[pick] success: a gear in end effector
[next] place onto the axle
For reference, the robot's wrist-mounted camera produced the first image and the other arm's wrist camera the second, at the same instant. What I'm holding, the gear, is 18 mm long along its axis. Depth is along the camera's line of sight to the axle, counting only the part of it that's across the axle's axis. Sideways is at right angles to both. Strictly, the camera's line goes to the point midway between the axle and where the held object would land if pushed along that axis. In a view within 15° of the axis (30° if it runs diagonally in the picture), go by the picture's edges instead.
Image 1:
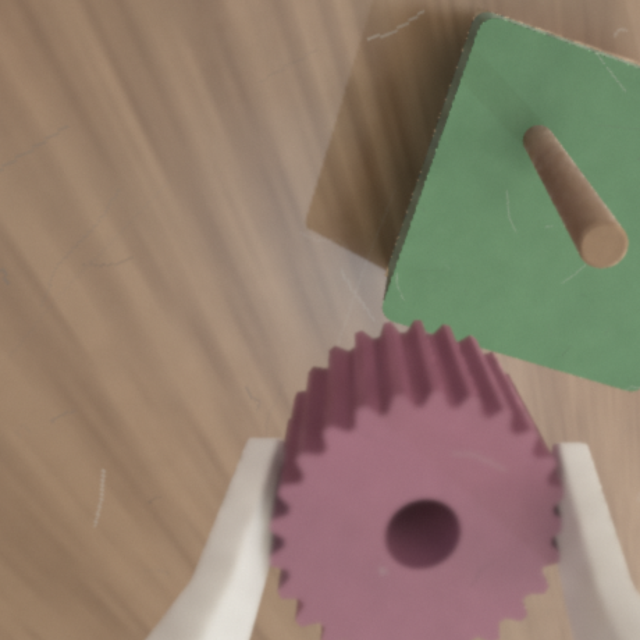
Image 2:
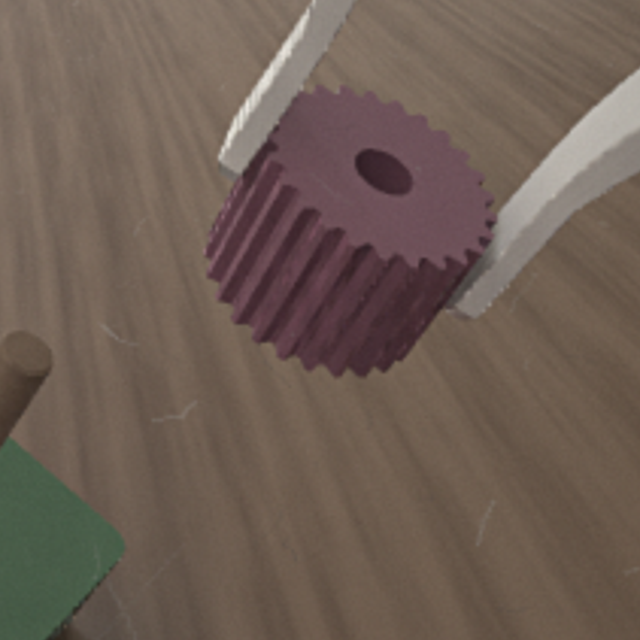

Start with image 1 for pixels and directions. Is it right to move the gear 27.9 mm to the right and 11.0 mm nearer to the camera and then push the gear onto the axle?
No. Swing the gear's tail end 8.4° to the left and 6.3° further from the camera, pivoting on its leading end. Then make that move, and push it straight on.
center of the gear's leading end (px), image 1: (406, 432)
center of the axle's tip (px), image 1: (603, 246)
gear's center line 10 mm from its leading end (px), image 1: (414, 482)
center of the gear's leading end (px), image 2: (313, 284)
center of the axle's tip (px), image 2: (28, 350)
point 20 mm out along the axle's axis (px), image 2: (110, 219)
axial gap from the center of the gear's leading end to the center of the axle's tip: 14.8 mm
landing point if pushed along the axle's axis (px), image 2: (247, 367)
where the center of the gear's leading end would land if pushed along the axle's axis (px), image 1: (411, 363)
